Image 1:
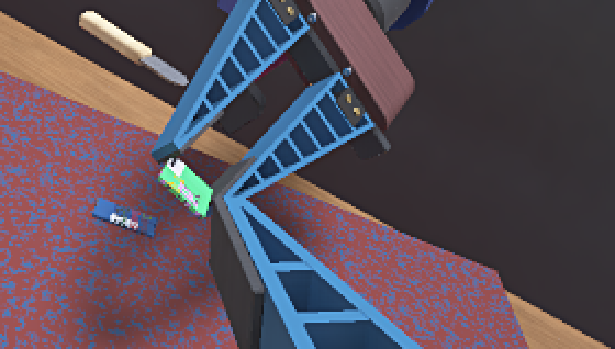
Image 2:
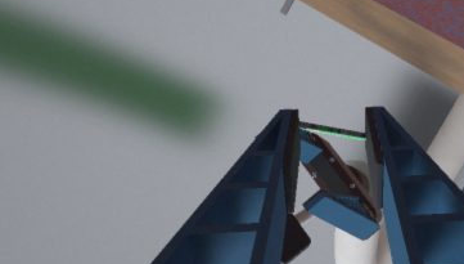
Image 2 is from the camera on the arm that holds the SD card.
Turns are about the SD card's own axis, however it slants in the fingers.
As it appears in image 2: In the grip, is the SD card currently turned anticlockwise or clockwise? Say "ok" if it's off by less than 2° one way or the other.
Clockwise

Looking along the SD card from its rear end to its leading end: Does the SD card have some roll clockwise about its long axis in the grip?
Yes
